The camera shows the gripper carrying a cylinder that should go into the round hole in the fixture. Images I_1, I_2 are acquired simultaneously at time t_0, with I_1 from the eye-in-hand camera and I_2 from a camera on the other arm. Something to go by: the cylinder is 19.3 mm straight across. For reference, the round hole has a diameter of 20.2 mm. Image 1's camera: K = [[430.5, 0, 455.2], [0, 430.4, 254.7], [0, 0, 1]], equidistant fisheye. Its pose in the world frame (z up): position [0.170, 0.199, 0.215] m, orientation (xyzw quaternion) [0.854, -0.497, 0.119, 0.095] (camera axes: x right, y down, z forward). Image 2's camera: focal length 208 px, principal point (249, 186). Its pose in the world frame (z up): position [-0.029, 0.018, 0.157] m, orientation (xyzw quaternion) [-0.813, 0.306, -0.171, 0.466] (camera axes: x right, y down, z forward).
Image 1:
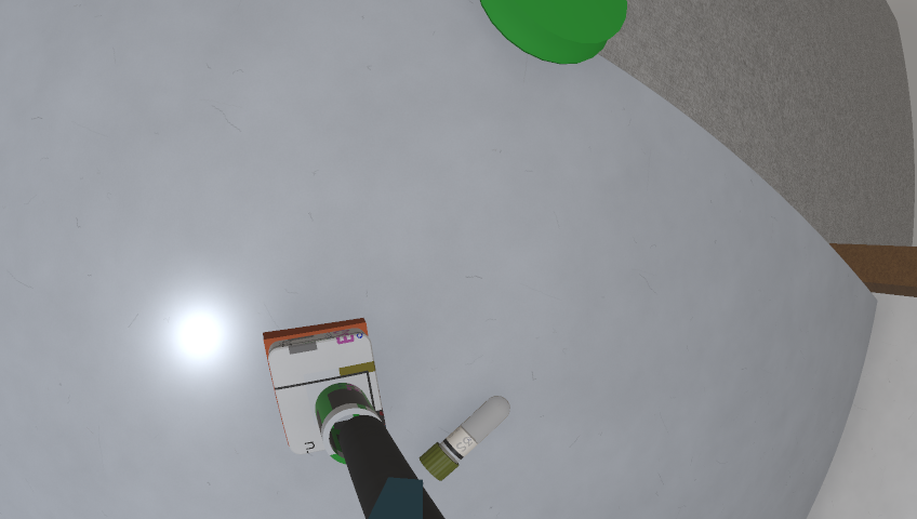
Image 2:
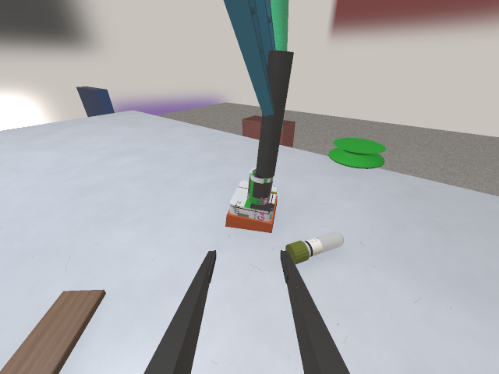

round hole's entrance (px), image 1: (354, 437)
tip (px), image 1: (363, 437)
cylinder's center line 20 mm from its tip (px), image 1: (373, 459)
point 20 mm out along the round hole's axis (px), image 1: (365, 461)
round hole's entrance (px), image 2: (262, 172)
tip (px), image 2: (265, 173)
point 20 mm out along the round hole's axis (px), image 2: (264, 154)
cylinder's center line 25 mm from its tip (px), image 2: (268, 150)
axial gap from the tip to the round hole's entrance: 0.5 mm
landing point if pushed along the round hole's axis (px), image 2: (265, 173)
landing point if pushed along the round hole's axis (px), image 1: (363, 437)
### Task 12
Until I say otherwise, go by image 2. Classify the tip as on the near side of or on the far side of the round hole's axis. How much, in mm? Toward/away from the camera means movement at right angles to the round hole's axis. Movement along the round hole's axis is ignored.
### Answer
0.9 mm to the near side
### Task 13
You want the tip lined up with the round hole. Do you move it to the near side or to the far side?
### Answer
far side
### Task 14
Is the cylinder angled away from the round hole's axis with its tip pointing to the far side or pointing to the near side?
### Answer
near side
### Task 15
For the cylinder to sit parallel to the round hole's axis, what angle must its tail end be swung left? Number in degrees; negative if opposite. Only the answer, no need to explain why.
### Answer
-0.7
